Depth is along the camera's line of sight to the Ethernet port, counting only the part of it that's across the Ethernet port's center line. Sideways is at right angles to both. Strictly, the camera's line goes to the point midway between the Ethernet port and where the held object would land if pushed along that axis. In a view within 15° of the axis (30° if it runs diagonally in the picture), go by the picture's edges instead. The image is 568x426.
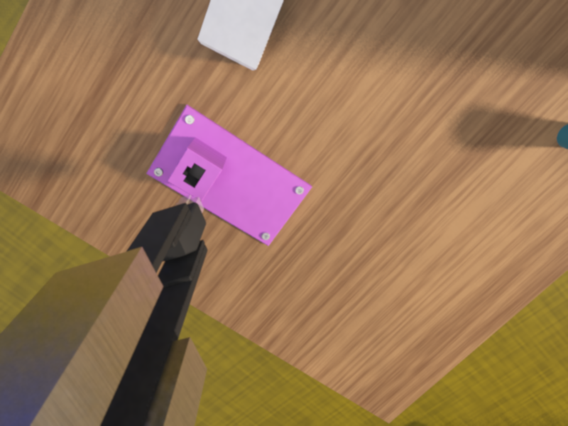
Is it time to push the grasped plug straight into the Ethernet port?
Not yet. Roll the grasped plug 38° anticlockwise, as seen from its back end. Shift the grasped plug 5 mm to the left and 7 mm toward the viewer. Then guide it straight in.
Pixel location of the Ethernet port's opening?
(194, 175)
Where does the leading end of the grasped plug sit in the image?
(190, 205)
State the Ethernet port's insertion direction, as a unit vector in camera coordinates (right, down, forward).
[-0.03, -0.38, 0.92]
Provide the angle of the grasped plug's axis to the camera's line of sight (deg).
26°
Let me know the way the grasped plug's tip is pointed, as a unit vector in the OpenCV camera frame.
[-0.01, -0.40, 0.92]
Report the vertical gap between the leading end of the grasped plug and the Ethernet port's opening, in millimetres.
20 mm
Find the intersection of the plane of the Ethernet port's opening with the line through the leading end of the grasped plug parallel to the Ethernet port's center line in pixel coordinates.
(197, 191)
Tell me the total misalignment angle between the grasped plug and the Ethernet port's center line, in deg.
2°
